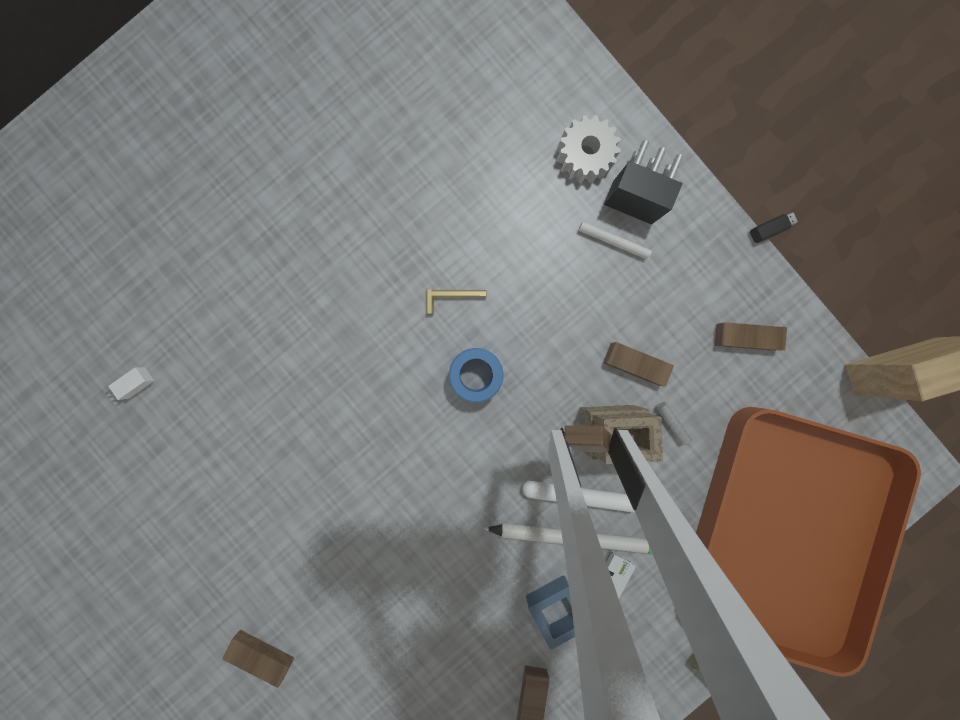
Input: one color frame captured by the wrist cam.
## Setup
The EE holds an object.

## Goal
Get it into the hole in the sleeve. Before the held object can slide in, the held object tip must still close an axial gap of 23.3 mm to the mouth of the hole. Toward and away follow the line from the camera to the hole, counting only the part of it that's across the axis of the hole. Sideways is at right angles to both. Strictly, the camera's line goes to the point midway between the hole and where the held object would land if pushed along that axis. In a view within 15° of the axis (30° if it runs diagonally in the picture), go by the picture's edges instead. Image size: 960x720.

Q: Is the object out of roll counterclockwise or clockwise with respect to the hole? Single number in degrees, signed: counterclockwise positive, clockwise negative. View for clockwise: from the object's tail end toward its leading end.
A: -3

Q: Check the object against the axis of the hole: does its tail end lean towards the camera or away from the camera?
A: towards

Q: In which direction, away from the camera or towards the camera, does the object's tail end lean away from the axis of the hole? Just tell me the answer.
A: towards

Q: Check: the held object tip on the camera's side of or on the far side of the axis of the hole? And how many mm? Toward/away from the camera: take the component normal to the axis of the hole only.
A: camera's side, 27.1 mm

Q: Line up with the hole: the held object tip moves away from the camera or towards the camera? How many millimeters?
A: away, 27.1 mm
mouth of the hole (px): [633, 440]
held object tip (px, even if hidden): [598, 444]
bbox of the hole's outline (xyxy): [615, 428, 651, 452]
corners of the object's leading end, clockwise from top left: [583, 437], [612, 437], [613, 451], [584, 450]
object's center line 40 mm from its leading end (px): [584, 436]
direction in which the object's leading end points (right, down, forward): [0.46, 0.29, 0.84]
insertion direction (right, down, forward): [0.00, 0.00, 1.00]
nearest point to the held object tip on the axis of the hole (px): [653, 450]
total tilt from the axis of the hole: 33 deg
